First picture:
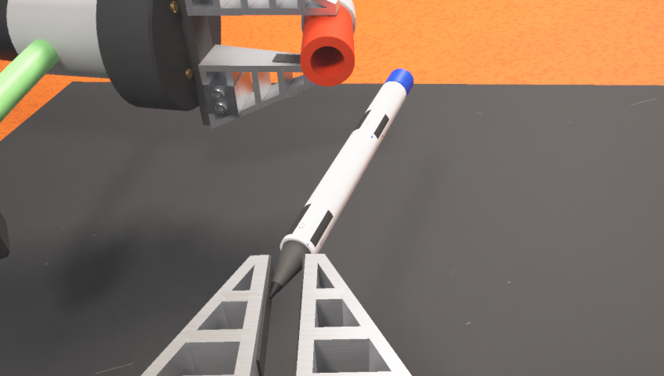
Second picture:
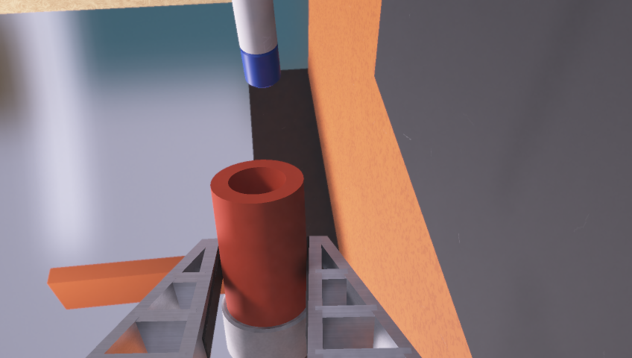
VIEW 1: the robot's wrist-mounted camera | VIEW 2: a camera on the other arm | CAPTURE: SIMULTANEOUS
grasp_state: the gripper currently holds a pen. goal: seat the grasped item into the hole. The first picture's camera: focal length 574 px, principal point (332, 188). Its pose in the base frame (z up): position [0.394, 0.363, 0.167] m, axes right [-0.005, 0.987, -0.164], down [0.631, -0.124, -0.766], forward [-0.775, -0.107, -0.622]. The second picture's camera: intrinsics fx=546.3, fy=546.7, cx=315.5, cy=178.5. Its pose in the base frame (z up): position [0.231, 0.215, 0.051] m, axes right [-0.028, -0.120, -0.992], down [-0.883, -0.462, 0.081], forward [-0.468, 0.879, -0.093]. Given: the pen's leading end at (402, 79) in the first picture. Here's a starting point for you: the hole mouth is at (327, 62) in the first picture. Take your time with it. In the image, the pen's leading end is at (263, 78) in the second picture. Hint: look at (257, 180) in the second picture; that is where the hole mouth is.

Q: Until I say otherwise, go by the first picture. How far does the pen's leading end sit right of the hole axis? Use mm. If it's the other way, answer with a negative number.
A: 31.0
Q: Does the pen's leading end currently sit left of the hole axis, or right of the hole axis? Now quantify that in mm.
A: 31.0 mm right
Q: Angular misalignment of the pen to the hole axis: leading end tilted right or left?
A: Right
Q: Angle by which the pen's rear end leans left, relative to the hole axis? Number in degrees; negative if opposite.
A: 21.0
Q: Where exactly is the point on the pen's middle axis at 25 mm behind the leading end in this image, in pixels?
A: (384, 108)
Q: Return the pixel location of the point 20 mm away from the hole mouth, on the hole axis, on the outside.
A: (326, 84)
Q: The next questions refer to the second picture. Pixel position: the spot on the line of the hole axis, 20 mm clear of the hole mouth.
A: (250, 106)
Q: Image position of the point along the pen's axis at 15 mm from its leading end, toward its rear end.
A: (257, 34)
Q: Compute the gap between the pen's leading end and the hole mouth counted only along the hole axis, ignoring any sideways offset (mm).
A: 17.2
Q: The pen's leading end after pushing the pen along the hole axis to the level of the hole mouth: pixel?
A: (267, 132)
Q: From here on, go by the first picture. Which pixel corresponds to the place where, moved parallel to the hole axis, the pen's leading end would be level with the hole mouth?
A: (398, 60)
